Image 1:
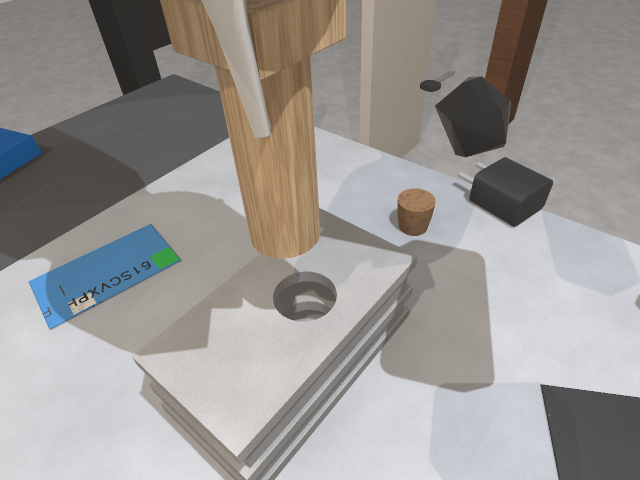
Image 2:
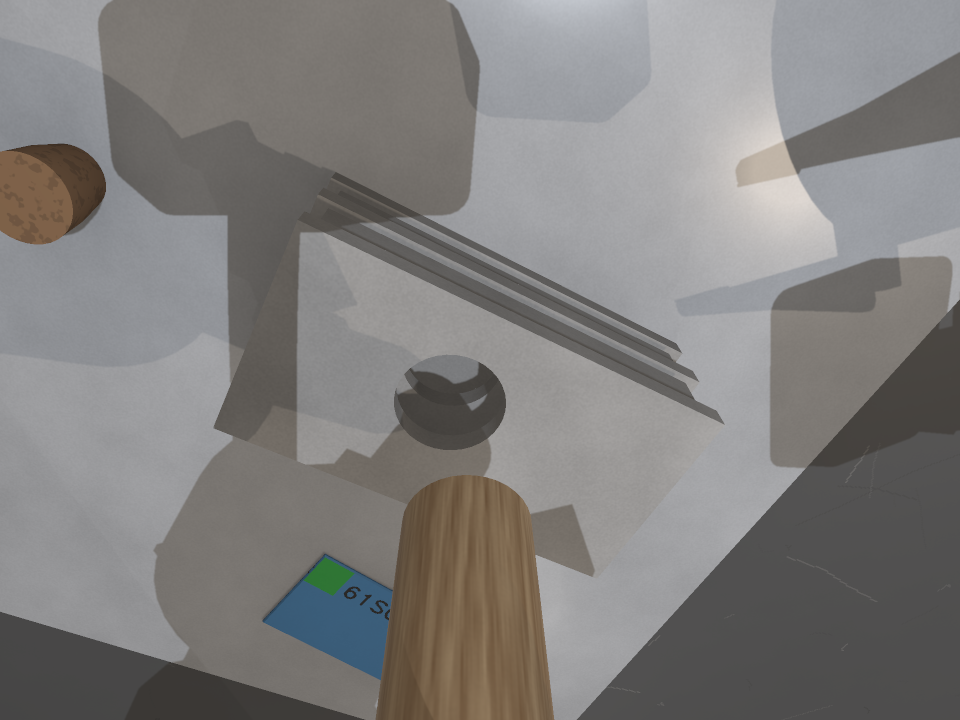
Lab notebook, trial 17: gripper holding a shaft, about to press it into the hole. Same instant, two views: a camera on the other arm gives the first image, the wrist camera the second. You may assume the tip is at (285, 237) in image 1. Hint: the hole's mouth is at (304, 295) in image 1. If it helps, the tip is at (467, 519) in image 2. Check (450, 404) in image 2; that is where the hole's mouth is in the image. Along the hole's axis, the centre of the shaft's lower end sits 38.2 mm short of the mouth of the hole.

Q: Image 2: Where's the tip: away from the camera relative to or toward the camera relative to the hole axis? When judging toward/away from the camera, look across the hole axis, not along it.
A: away

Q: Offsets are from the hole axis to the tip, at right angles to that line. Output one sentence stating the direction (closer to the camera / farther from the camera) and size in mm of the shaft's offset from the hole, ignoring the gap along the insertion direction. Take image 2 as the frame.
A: The shaft is 3.4 mm farther from the camera.

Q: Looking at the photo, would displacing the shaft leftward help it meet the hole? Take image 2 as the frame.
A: Yes

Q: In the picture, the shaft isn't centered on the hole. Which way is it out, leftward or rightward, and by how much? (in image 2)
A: Rightward, 4.6 mm
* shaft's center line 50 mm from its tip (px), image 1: (269, 113)
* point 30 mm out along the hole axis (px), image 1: (299, 246)
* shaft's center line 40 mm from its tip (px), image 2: (465, 703)
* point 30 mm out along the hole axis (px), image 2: (445, 480)
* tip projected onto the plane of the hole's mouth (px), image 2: (468, 416)
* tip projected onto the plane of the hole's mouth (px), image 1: (294, 302)

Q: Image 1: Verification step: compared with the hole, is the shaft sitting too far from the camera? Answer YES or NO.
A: NO
